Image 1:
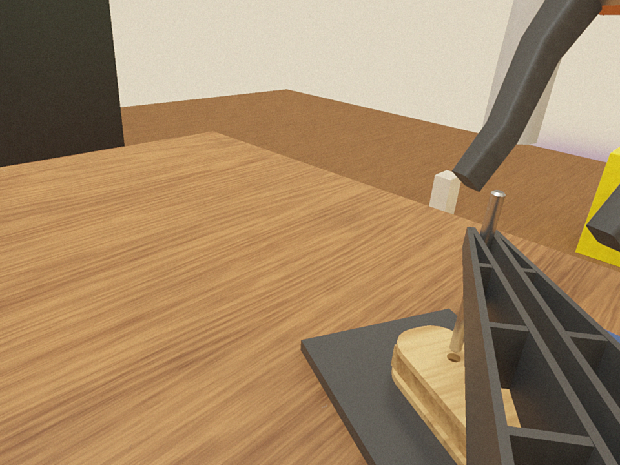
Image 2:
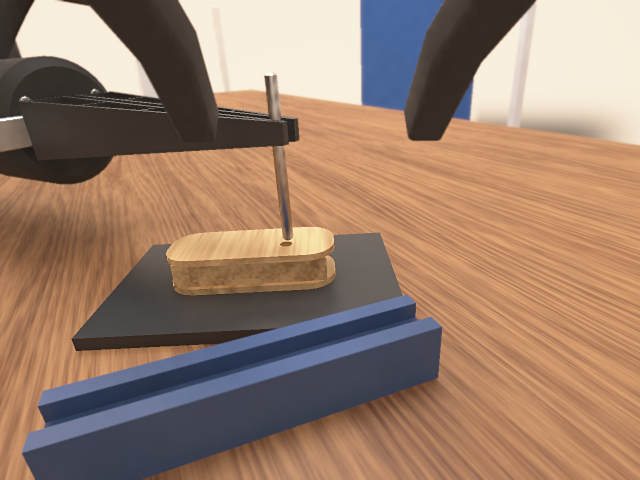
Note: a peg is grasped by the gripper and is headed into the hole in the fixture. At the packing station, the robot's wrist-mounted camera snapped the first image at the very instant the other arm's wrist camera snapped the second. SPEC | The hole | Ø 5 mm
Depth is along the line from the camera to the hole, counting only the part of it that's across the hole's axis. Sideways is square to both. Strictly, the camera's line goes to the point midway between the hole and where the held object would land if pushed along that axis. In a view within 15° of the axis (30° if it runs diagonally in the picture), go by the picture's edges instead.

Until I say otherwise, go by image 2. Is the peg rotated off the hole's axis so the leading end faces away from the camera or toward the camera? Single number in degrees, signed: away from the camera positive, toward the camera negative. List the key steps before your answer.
If it were straight, the peg would be seen about 66° from end-on
It's seen about 65° from end-on
Its top leans 66 - 65 = 1° toward the camera, so its leading end points away from the camera
=> 1
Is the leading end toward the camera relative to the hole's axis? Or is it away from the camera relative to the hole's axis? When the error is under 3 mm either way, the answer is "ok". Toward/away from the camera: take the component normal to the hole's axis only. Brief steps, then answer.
Image 2: leading end at [288, 238], hole at [286, 243]
Image 1: leading end at [454, 349], hole at [453, 357]
Let g be the gap along the axis, d the offset away from image 2's camera, and s the offset to the right in image 2
s ≈ 1.0 mm
In image 2 it looks 2.0 mm out along the axis: 0.91 g + 0.41 d = 2.0
In image 1 it looks 2.8 mm out along the axis: 0.8 g - 0.48 d + 0.37 s = 2.8
Solving: g = 2.6 mm, d = -0.8 mm
=> ok
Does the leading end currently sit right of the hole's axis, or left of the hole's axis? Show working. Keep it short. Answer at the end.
Leading end at [288, 238], hole at [286, 243]
Gap along the axis ≈ 2.6 mm
Pushed straight in, it lands at [288, 244]
Its miss has a component of 2.6 px right
Scale that way ≈ 2.5 px/mm
Offset = 2.6 / 2.5 = 1.0 mm
=> right
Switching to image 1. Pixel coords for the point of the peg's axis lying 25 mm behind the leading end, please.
[471, 291]
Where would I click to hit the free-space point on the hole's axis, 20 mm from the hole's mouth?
[465, 312]
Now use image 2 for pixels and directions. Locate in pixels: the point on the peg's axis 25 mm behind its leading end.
[281, 178]
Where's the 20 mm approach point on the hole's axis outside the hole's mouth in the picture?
[281, 196]
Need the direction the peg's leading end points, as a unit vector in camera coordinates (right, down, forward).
[0.06, 0.90, 0.43]
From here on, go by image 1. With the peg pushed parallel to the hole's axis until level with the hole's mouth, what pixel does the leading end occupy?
[453, 355]
